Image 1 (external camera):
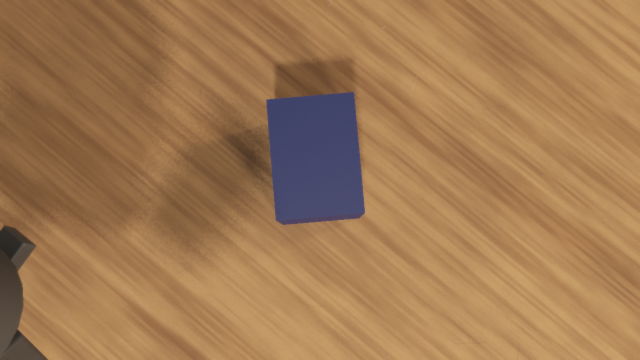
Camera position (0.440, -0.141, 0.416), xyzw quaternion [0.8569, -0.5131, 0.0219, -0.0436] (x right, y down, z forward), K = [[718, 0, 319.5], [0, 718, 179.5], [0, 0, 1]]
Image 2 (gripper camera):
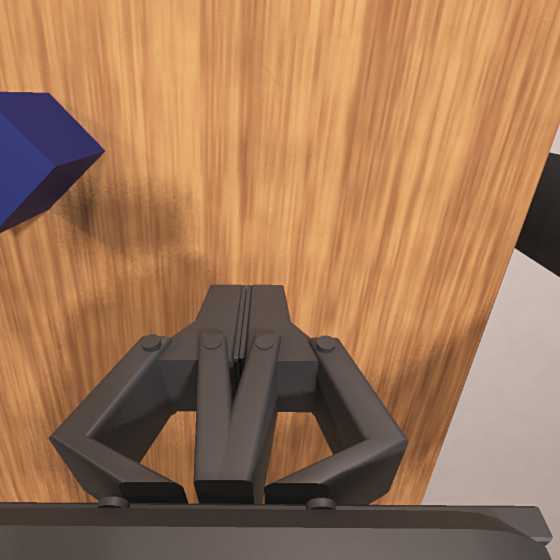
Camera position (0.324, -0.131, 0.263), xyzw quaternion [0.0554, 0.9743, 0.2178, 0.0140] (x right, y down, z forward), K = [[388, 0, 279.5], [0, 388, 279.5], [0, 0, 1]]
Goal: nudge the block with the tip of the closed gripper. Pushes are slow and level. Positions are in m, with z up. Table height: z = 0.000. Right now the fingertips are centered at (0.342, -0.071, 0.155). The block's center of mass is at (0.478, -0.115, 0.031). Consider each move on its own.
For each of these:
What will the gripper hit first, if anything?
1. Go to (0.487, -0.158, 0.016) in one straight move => The block
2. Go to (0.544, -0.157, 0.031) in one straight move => The block
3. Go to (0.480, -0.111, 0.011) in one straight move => The block
